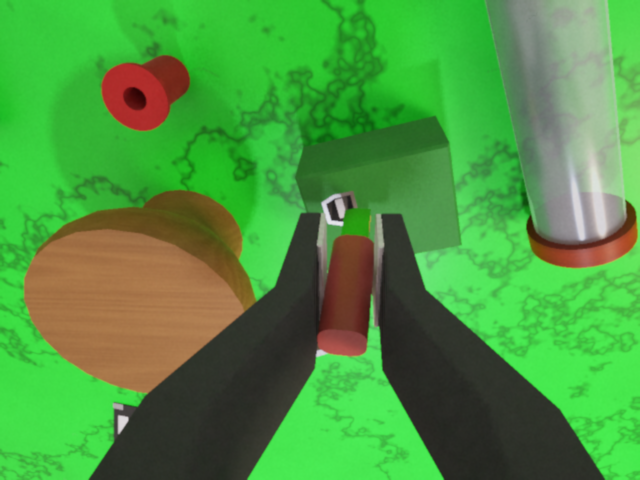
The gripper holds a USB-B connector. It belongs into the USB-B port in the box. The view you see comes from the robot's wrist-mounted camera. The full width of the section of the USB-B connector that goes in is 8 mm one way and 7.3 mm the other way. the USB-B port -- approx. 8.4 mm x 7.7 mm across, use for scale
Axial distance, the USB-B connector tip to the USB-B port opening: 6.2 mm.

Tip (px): (357, 218)
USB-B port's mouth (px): (340, 209)
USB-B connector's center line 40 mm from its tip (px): (342, 339)
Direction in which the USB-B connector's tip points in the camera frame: [0.12, -0.70, 0.70]
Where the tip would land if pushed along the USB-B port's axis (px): (357, 207)
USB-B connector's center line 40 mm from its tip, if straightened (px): (358, 314)

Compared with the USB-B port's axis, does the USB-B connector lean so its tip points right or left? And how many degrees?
Right, 5 degrees

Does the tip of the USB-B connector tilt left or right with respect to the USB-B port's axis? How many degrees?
Right, 5 degrees

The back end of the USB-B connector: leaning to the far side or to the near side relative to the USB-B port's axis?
Far side

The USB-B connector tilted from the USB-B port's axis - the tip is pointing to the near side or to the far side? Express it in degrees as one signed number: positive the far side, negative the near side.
-12

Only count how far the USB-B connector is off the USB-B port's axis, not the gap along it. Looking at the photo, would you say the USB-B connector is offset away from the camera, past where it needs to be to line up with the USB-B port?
No

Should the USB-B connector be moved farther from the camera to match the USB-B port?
Yes

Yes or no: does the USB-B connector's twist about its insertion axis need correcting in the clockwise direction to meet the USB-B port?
No

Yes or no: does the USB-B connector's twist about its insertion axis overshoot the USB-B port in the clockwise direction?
Yes
